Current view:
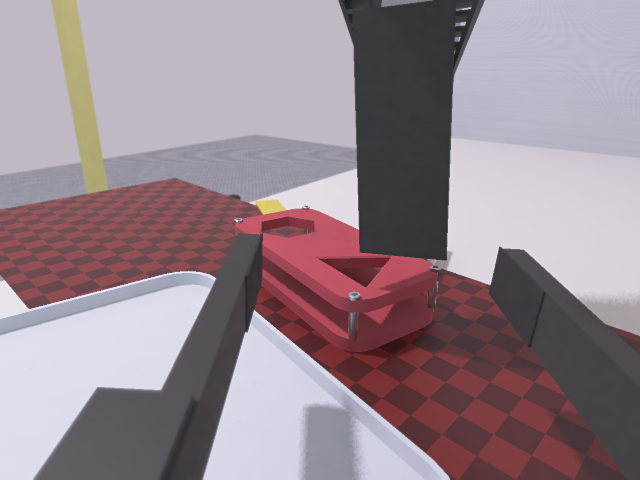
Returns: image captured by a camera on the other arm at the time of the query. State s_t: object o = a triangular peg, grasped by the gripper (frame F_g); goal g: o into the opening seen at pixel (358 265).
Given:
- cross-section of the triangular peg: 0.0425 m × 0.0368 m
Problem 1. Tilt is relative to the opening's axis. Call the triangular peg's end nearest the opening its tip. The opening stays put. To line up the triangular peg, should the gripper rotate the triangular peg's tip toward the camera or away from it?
Rotate the tip 3° away from the camera.

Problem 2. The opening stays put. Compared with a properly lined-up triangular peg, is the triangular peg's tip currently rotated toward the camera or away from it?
The tip is rotated 3° toward the camera.

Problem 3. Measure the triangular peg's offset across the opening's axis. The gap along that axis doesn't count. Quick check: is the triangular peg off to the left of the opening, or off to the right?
It's off to the right.

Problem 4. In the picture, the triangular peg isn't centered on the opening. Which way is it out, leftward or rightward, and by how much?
Rightward, 25 mm

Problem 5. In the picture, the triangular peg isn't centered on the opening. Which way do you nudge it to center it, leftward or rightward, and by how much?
Leftward, 25 mm

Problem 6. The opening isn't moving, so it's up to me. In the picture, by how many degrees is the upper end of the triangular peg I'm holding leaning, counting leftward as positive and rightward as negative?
4°

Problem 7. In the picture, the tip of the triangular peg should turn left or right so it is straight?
left

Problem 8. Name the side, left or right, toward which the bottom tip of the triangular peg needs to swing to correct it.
left

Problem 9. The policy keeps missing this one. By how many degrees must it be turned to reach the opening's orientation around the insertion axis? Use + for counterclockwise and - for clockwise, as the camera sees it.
-32°

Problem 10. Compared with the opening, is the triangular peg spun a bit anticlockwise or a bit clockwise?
anticlockwise

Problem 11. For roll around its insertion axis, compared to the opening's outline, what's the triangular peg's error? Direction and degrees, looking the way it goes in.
Counterclockwise 32°

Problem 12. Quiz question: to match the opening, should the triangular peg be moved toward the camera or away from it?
Away from it

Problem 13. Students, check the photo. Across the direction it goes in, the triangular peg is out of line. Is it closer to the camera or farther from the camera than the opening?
Closer
